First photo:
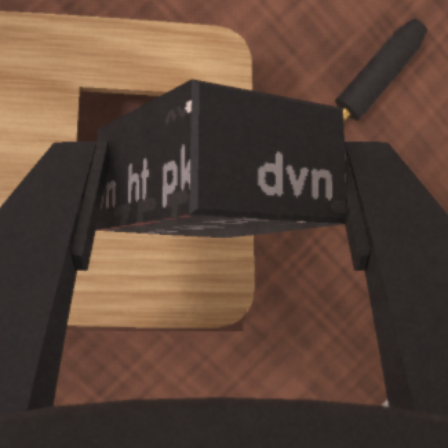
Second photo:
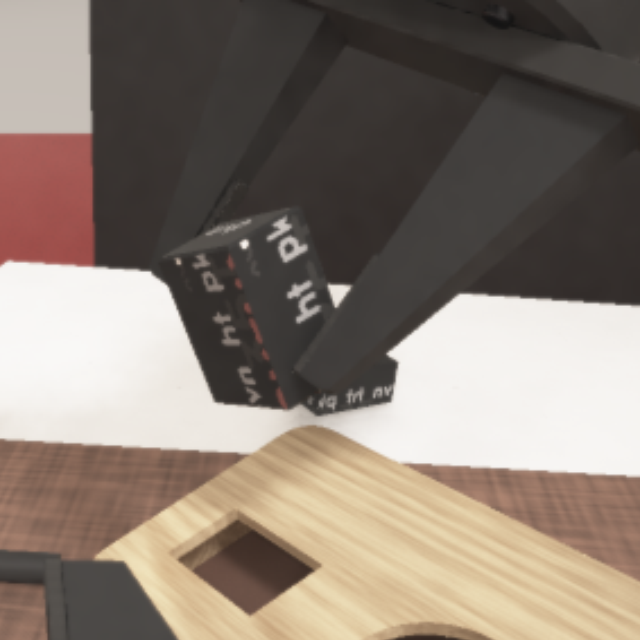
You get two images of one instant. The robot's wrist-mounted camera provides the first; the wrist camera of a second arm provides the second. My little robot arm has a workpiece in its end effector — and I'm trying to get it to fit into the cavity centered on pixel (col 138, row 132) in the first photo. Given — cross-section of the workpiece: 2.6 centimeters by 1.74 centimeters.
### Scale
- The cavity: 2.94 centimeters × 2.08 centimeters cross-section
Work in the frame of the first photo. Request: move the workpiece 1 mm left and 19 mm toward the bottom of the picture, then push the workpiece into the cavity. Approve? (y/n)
No. That move goes the wrong way. Swing the workpiece's tail end 19 degrees left, pivoting on its leading end. Move the workpiece 1 mm left and 19 mm toward the top of the picture. Then slide it straight in.
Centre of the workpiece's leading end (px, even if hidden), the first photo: [162, 186]
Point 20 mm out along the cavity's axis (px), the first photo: [147, 109]
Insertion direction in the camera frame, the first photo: [-0.21, 0.24, 0.95]
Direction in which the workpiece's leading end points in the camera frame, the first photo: [-0.53, 0.20, 0.83]
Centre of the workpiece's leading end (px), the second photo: [282, 388]
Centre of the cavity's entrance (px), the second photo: [242, 558]
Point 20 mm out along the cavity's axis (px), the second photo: [228, 493]
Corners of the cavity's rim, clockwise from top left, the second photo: [167, 552], [235, 507], [323, 565], [249, 616]
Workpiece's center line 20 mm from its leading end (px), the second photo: [249, 300]
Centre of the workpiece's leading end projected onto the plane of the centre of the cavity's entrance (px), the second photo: [300, 514]
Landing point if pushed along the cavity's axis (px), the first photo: [142, 210]
